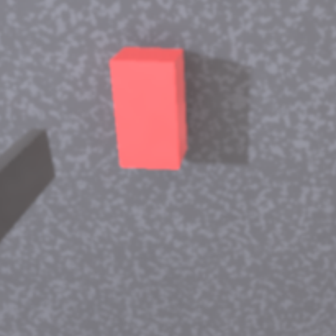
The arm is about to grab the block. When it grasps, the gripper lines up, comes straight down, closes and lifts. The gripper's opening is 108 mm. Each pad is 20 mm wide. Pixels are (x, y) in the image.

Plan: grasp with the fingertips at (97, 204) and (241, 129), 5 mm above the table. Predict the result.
It slips out as the fingers close.
